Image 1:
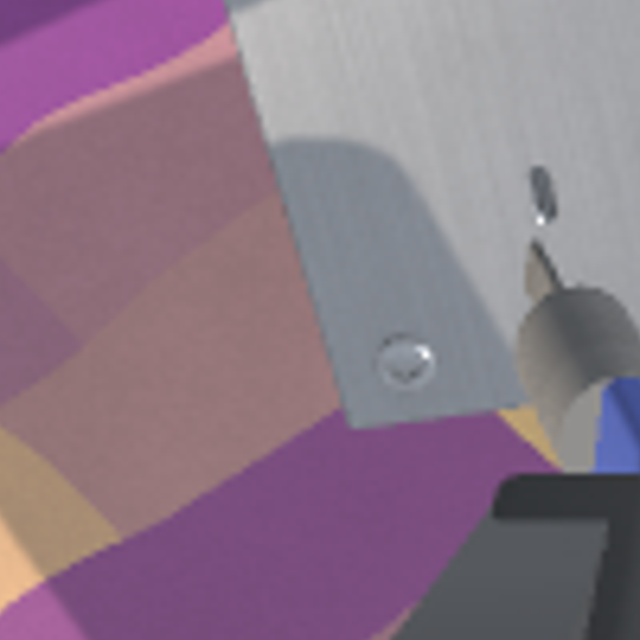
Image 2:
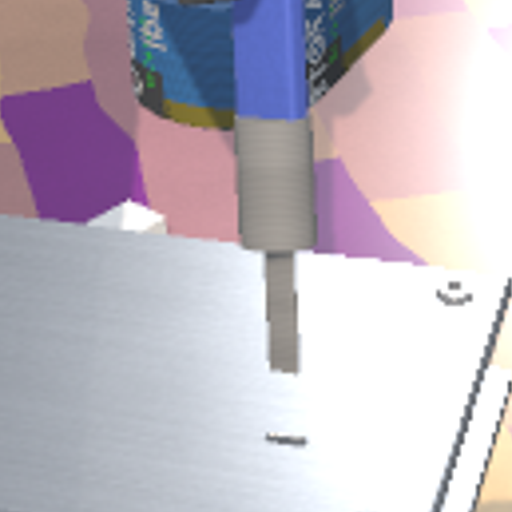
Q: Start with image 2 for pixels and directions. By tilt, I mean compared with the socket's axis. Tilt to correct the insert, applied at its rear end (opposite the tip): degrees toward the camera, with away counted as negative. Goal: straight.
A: 19°
